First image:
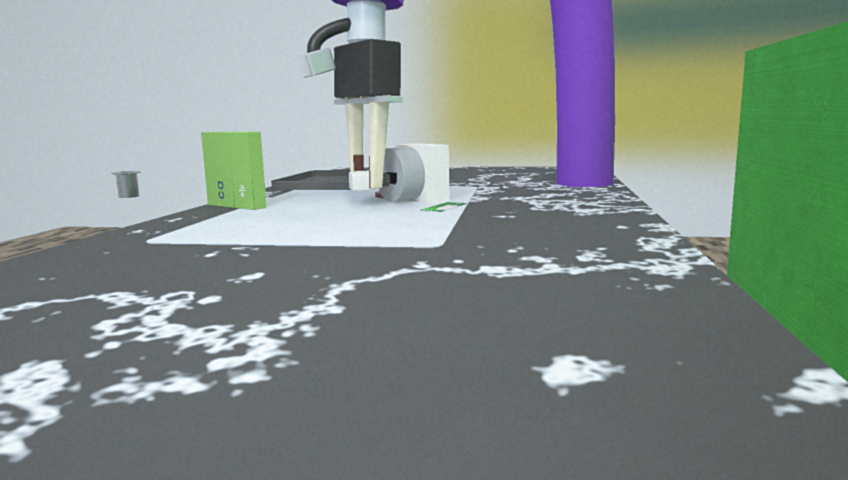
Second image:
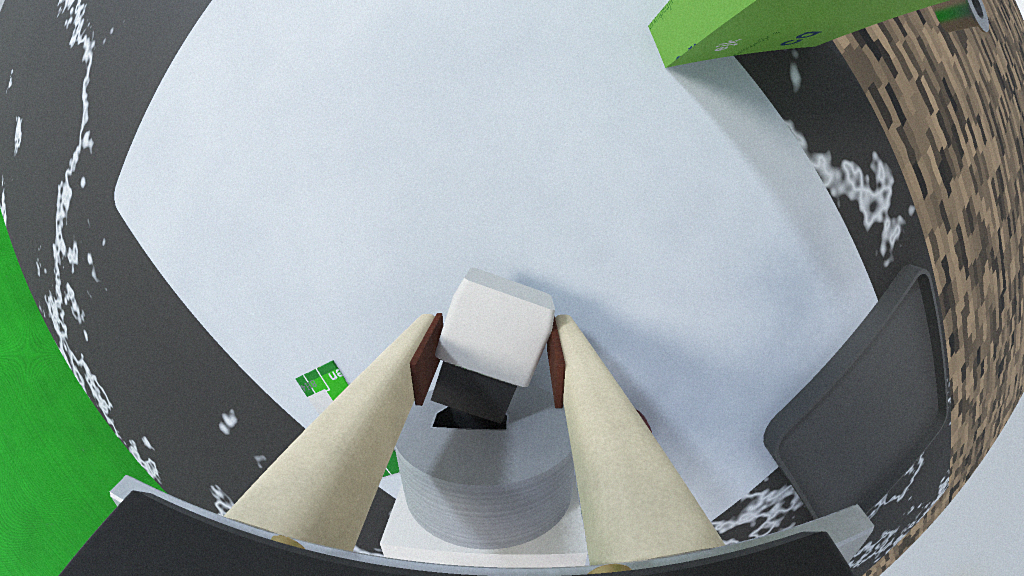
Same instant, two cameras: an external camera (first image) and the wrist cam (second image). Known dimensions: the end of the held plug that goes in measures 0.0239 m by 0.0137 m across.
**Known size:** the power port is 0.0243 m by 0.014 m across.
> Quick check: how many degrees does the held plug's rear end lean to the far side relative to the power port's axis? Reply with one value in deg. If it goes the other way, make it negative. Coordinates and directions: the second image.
-3
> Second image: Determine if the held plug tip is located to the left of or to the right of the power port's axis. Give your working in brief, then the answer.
Tip at [468, 402], power port at [471, 417]
Gap along the axis ≈ 5.5 mm
Pushed straight in, it lands at [469, 415]
Its miss has a component of 2.0 px left
Scale that way ≈ 2.93 px/mm
Offset = 2.0 / 2.93 = 0.7 mm
So: Left
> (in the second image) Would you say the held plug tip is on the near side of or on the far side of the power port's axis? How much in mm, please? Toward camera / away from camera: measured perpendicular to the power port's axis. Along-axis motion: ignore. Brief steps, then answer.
The second image: tip at [468, 402], power port at [471, 417]
The first image: tip at [387, 179], power port at [391, 178]
Let g be the gap along the axis, d the offset away from the second image's camera, and s the offset to the right in the second image
s ≈ -0.7 mm
In the second image it looks 5.1 mm out along the axis: 0.84 g + 0.55 d = 5.1
In the first image it looks 0.9 mm across the axis (down is positive): 1.0 d + 0.03 s = 0.9
Solving: g = 5.5 mm, d = 0.9 mm
So: 0.9 mm to the far side
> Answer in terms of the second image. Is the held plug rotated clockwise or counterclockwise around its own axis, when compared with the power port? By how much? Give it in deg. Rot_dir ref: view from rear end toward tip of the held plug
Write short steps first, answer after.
Across its tip, its midline runs from [434, 390] to [501, 413]
Matched to the power port, that would run from [434, 390] to [501, 413]
So it's rolled about 0°
So: 0°
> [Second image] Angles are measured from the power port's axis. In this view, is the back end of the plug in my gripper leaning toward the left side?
No
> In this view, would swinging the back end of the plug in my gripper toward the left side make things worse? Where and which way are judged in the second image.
No
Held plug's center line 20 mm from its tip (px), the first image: [370, 180]
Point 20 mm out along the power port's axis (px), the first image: [376, 179]
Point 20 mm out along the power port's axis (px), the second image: [468, 364]
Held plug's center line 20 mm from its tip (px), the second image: [487, 351]
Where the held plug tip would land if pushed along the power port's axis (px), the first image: [391, 179]
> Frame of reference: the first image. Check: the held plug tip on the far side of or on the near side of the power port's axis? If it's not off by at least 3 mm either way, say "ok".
ok
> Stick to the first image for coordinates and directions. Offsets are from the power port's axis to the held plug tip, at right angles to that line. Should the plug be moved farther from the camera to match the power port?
Yes
